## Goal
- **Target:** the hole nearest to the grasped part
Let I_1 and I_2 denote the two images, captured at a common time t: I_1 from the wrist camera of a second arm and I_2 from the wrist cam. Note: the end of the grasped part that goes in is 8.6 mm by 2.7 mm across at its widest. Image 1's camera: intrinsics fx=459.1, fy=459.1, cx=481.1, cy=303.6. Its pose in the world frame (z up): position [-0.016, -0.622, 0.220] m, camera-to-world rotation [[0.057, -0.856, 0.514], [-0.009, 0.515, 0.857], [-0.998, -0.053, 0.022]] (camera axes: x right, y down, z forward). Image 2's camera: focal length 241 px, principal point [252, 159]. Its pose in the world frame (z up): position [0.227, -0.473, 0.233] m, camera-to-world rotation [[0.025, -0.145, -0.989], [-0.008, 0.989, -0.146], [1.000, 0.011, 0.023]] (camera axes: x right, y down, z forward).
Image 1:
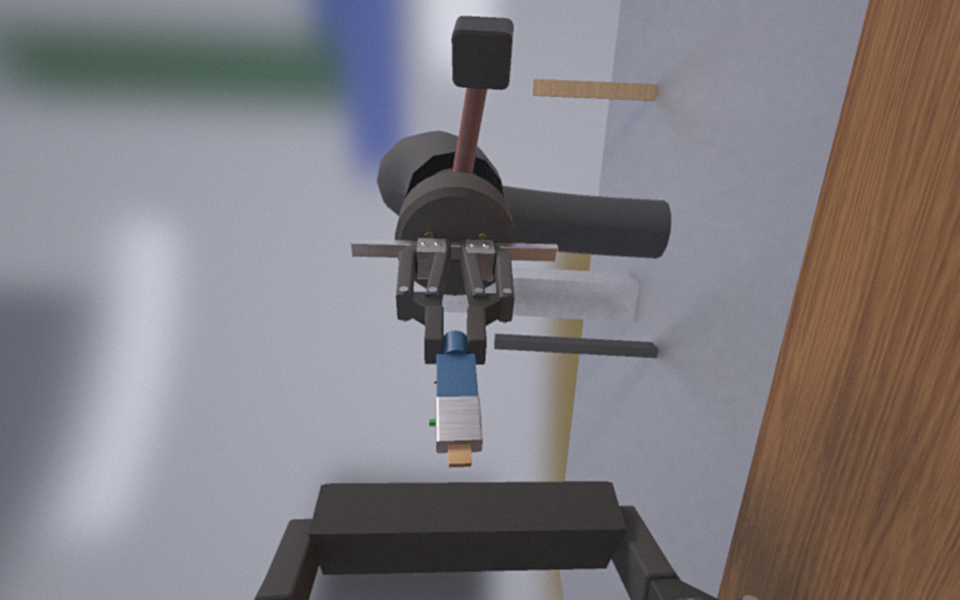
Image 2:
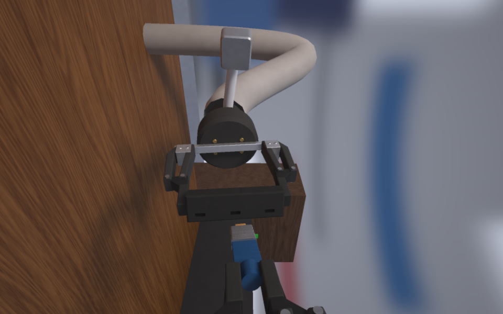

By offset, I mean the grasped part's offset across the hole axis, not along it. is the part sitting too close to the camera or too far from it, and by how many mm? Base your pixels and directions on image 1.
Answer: too far from the camera, 2 mm
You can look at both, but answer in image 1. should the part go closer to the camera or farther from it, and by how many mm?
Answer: closer to the camera, 2 mm
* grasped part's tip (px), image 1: [460, 465]
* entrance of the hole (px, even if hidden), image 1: [470, 510]
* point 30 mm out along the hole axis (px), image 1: [468, 435]
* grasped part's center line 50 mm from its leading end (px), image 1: [456, 366]
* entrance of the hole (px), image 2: [235, 212]
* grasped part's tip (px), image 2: [240, 225]
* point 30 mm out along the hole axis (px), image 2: [237, 229]
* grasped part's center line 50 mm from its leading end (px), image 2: [247, 262]
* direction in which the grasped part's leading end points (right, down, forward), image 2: [-0.14, -0.21, 0.97]
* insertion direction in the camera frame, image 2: [-0.11, -0.23, 0.97]
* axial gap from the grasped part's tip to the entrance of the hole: 19 mm
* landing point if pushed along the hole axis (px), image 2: [239, 215]
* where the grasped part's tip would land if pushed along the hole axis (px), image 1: [460, 514]
